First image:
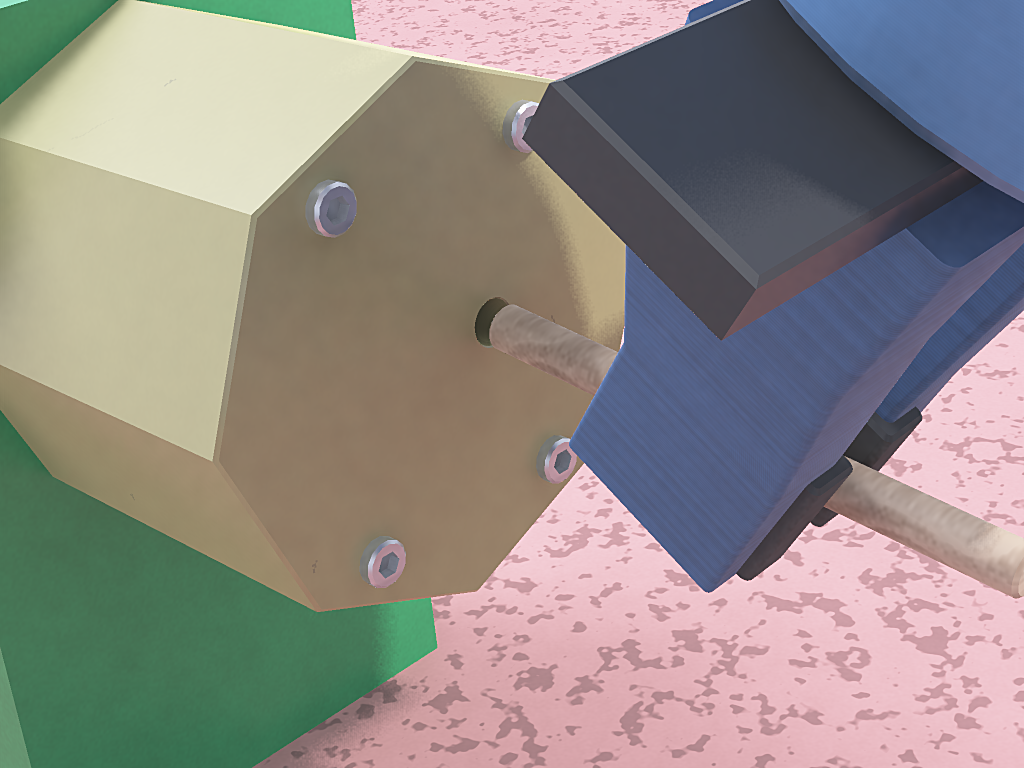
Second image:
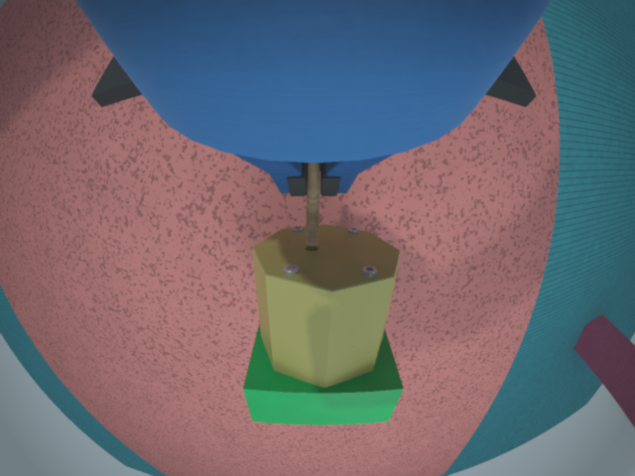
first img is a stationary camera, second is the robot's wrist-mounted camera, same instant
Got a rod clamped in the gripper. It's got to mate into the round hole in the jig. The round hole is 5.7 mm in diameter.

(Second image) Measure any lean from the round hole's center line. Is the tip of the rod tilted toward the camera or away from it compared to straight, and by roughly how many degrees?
Toward the camera, 7°
